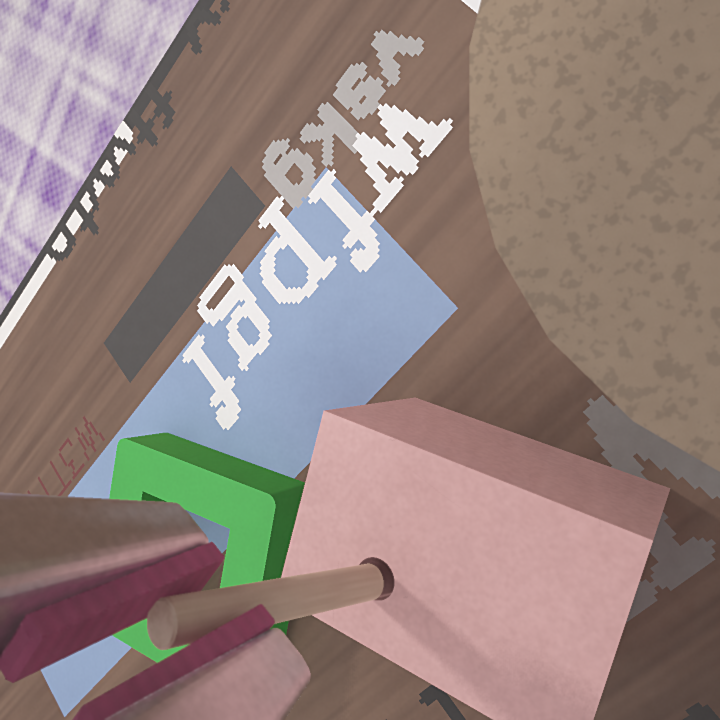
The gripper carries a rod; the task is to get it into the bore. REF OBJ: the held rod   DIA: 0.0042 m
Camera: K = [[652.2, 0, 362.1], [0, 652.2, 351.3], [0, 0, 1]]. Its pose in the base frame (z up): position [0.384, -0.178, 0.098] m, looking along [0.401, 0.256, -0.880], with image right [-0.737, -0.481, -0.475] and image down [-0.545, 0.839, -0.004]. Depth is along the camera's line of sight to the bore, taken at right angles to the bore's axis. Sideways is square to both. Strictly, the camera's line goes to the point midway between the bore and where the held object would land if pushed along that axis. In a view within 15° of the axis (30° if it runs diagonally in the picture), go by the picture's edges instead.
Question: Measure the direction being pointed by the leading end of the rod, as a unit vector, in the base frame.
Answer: [-0.22, 0.03, -0.97]
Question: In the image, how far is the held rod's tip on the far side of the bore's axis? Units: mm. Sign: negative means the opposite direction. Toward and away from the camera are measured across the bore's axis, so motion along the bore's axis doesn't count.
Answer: 0
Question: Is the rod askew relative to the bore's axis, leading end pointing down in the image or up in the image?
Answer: down
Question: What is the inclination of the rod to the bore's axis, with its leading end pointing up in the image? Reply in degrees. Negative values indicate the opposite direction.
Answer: -13
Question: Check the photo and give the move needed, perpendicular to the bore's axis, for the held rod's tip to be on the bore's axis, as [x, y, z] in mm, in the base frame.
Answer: [-0.2, -0.4, 0.0]
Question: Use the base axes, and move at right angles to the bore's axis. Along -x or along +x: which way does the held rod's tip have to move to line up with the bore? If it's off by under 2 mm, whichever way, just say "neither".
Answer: neither
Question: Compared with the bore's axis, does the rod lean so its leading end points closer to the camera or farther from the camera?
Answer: closer
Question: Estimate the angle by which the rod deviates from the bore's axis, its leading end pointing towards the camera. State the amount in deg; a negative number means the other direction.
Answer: 3
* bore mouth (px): (375, 578)
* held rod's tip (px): (370, 581)
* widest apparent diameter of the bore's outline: 45 px
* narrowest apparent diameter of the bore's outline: 36 px
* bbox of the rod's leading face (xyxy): [356, 563, 384, 600]
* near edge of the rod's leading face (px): (382, 573)
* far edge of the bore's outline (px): (360, 588)
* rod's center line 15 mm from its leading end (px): (281, 599)
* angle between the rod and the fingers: 13°
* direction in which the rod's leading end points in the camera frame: [0.61, 0.15, 0.78]
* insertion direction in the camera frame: [0.48, 0.00, 0.88]
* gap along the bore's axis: 1 mm
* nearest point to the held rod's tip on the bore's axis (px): (373, 580)
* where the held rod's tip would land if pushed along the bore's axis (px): (372, 580)
